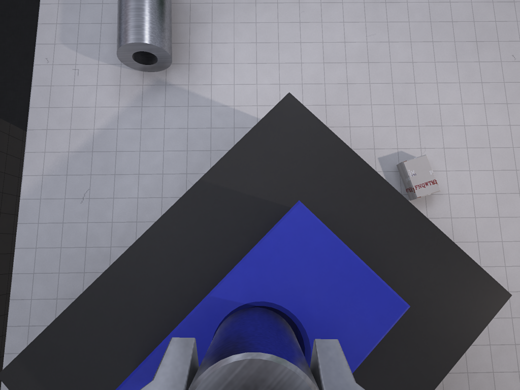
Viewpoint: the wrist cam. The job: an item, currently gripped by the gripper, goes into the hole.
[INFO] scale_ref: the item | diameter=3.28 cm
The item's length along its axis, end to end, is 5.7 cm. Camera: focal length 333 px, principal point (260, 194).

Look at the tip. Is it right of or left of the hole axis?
left
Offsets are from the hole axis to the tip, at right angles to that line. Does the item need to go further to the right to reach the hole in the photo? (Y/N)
Y
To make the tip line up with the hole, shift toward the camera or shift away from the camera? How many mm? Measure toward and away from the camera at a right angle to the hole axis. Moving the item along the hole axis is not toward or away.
away, 1 mm
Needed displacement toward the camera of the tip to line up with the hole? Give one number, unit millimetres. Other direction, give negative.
-1
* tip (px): (254, 352)
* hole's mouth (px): (260, 353)
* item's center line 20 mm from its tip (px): (254, 372)
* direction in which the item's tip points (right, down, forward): [-0.01, 0.16, 0.99]
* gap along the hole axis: 0 mm
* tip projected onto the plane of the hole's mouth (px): (254, 352)
